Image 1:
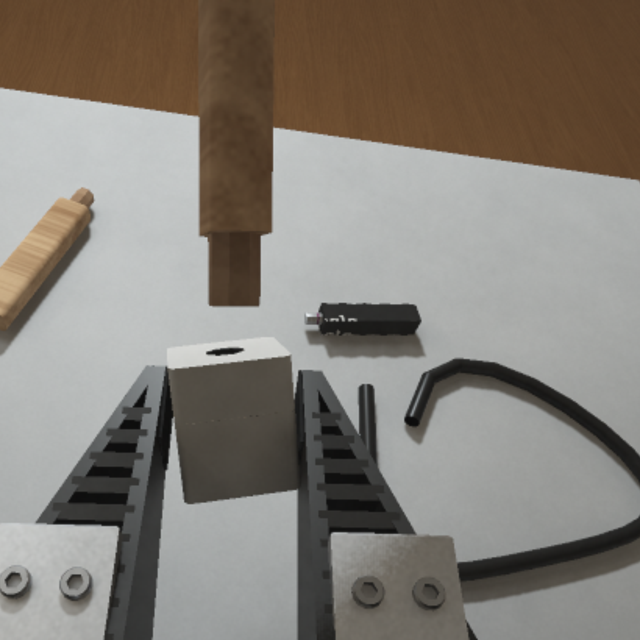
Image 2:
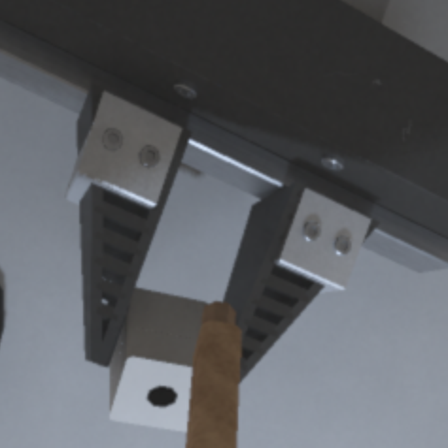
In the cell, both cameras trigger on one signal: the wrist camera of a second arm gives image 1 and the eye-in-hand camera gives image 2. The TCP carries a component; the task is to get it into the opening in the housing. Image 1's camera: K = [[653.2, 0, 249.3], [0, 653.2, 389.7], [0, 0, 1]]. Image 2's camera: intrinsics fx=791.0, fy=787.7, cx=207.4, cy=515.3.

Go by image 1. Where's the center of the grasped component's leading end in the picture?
(234, 306)
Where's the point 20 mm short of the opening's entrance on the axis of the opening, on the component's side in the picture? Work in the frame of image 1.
(213, 237)
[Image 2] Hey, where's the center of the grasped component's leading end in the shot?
(218, 313)
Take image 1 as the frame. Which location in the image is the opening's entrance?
(225, 351)
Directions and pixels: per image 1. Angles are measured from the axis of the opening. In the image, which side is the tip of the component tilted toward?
Left
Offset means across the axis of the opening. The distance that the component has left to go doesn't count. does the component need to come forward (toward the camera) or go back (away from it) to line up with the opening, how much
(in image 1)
back, 36 mm
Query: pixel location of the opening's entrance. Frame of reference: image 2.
(162, 396)
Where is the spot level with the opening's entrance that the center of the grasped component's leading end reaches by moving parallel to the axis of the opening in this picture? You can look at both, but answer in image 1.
(243, 401)
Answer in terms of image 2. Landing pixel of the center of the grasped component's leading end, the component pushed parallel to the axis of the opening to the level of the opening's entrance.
(213, 272)
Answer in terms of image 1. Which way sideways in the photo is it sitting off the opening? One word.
right
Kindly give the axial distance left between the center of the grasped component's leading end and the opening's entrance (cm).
1.2 cm
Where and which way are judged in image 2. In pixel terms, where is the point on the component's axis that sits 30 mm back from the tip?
(211, 437)
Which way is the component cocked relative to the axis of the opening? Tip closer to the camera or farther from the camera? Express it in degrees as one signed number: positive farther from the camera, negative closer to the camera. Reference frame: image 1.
-5
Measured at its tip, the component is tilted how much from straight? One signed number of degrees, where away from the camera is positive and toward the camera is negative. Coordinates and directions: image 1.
-5°
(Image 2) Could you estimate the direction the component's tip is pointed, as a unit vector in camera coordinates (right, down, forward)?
[0.05, -0.83, 0.55]
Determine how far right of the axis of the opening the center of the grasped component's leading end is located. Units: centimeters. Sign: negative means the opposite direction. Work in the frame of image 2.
+1.3
